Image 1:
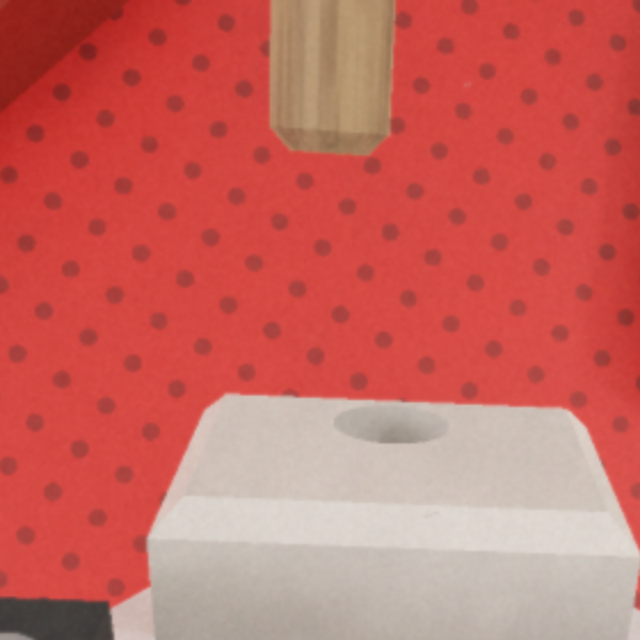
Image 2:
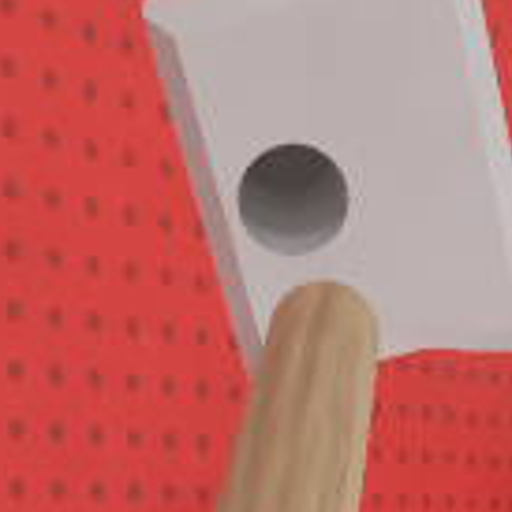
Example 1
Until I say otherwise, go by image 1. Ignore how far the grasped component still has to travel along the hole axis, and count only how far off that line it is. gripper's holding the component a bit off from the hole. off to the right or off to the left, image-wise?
to the left
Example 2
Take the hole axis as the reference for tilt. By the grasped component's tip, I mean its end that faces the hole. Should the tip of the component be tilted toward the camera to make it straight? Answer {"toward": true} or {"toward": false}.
{"toward": false}
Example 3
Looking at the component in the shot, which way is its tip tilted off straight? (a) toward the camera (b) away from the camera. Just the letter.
a
